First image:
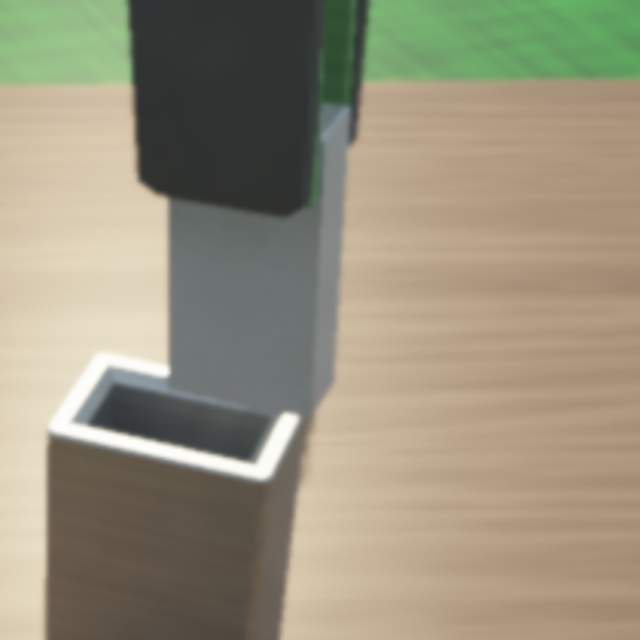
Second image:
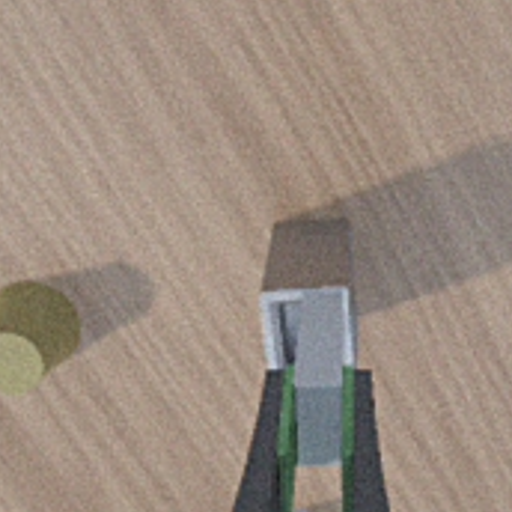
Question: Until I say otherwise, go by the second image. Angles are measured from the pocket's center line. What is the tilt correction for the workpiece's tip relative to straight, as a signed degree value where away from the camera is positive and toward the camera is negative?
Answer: +4°
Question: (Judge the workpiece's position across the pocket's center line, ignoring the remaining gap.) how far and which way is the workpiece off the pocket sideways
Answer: 2.4 mm right
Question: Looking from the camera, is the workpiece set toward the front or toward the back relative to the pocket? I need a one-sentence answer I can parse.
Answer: It is set toward the front.
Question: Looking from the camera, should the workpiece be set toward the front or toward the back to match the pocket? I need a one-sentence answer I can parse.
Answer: It should be set toward the back.
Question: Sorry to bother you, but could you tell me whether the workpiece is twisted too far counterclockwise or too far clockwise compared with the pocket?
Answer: Clockwise
